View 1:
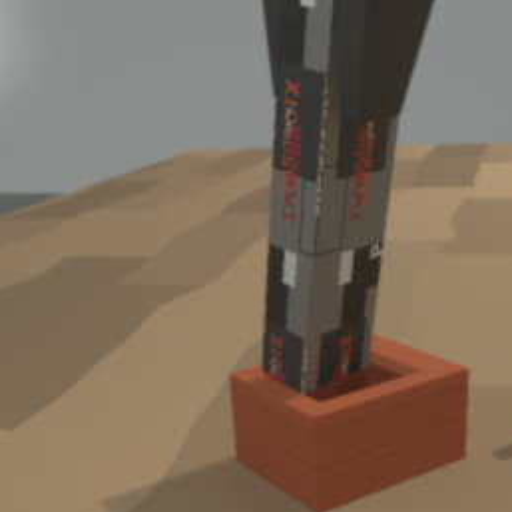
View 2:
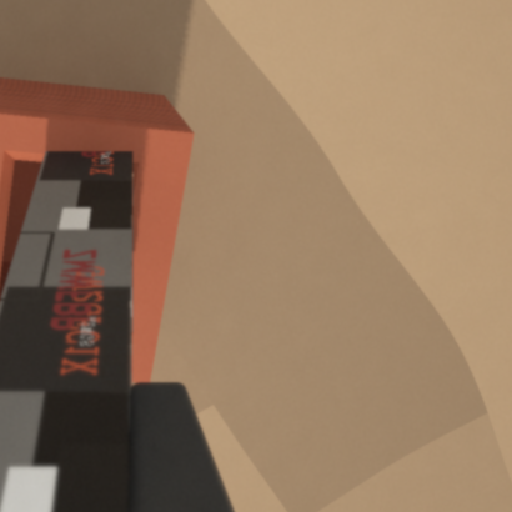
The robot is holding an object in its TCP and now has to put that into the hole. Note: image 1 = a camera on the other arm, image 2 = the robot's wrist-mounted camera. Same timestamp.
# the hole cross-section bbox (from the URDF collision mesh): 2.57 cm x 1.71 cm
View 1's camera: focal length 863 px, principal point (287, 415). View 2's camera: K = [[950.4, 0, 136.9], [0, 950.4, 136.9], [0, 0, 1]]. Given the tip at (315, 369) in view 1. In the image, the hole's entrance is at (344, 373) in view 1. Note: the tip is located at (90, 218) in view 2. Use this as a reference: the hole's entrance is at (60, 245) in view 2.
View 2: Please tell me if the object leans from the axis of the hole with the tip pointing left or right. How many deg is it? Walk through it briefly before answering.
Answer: Tip at (90, 218)
50 mm back along its center line: (67, 394)
If it were straight, that would be at (151, 395)
The difference has a component of 79.9 px left
At about 9.48 px/mm, that's 79.9 / 9.48 = 8.4 mm
Its tail end leans asin(8.4 / 50) = 10° that way, so its tip points right
Answer: 10 degrees right
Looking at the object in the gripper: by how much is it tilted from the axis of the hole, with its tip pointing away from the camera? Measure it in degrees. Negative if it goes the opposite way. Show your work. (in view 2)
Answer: Tip at (90, 218)
50 mm back along its center line: (67, 394)
If it were straight, that would be at (151, 395)
The difference has a component of 22.6 px toward the camera
At about 8.08 px/mm, that's 22.6 / 8.08 = 2.8 mm
Its tail end leans asin(2.8 / 50) = 3° that way, so its tip points away from the camera
Answer: +3
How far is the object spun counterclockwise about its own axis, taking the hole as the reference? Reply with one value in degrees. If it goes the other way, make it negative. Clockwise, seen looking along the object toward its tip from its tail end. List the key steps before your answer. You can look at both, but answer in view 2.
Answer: Across its tip, its midline runs from (47, 218) to (133, 218)
Matched to the hole, that would run from (47, 212) to (132, 224)
So it's rolled about 9° counterclockwise
Answer: +9
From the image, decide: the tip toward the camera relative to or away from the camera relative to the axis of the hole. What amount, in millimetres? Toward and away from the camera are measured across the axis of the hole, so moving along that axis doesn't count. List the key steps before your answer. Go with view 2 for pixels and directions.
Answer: View 2: tip at (90, 218), hole at (60, 245)
View 1: tip at (315, 369), hole at (344, 373)
Let g be the gap along the axis, d the offset away from view 2's camera, and s the offset to the right in view 2
s ≈ 5.7 mm
In view 2 it looks -2.9 mm out along the axis: 0.42 g + 0.91 d - 0.04 s = -2.9
In view 1 it looks 1.3 mm out along the axis: 0.94 g + 0.3 d + 0.18 s = 1.3
Solving: g = 1.4 mm, d = -3.6 mm
Answer: 3.6 mm toward
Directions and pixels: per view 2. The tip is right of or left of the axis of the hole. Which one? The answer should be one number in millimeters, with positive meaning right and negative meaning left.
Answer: +5.7
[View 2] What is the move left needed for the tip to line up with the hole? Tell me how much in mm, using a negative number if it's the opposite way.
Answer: +5.7
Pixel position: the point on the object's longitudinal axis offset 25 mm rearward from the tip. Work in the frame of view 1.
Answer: (324, 268)
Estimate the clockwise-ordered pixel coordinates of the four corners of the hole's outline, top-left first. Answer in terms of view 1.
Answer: (278, 377), (364, 352), (410, 370), (321, 398)
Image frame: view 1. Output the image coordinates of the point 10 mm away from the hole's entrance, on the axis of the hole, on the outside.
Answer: (343, 333)
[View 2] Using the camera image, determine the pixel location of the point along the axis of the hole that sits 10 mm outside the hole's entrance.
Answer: (66, 272)
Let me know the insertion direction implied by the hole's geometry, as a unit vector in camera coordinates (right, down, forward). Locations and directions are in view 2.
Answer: [-0.18, -0.30, 0.94]
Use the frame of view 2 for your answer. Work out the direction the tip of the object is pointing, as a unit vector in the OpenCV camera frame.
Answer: [0.00, -0.29, 0.96]
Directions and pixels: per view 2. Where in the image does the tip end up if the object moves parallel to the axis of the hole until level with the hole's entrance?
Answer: (89, 214)
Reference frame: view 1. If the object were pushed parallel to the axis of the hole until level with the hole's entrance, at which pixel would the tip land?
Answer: (315, 375)
